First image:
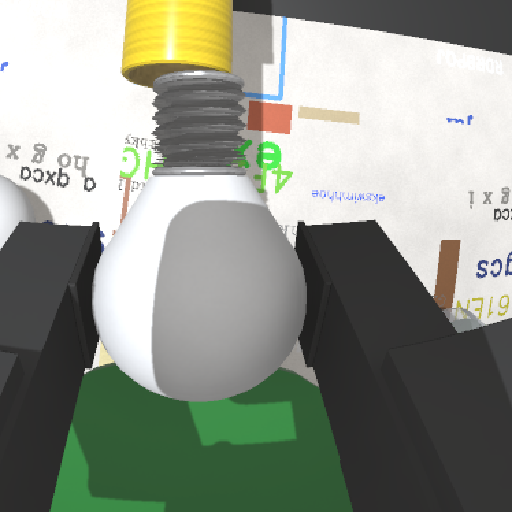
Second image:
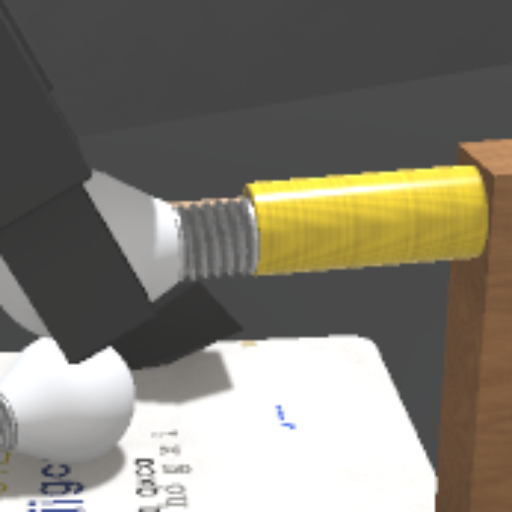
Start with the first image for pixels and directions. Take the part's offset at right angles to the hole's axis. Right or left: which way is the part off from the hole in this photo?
It's off to the right.
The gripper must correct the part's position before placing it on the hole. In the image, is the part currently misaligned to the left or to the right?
To the right
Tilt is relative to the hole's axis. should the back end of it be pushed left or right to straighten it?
left
